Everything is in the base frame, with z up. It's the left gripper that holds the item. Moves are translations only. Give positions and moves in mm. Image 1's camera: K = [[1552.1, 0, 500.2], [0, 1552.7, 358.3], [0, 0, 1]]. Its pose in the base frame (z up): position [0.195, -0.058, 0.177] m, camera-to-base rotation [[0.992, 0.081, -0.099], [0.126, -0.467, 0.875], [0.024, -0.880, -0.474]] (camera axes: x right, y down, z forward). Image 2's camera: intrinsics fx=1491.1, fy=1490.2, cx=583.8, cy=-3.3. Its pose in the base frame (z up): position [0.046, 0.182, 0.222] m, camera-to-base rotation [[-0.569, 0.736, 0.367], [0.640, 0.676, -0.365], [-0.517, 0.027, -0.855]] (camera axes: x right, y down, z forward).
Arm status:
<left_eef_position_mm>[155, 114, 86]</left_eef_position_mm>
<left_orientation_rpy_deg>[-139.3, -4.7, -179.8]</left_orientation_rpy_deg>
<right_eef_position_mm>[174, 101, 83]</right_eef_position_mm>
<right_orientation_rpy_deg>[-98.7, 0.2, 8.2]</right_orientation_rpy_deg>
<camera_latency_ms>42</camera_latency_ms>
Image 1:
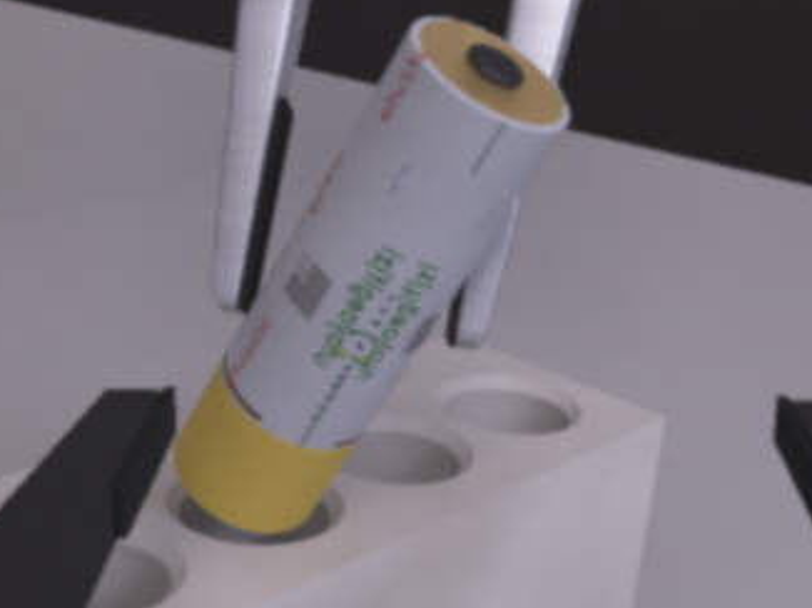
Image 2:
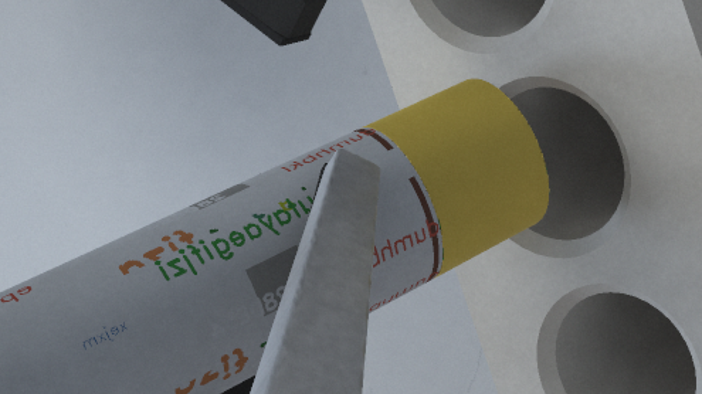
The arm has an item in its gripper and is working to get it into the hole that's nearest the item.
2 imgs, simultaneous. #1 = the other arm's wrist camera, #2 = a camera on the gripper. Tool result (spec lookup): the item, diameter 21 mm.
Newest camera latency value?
42 ms
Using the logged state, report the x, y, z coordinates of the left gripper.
[155, 114, 86]
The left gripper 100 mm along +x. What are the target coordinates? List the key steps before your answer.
Now at [155, 114, 86]
Move by [100, 0, 0]
x: 155 + 100 = 255
y: 114 + 0 = 114
z: 86 + 0 = 86
Final answer: [255, 114, 86]
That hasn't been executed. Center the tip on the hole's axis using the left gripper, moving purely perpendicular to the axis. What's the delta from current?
[1, 5, -1]
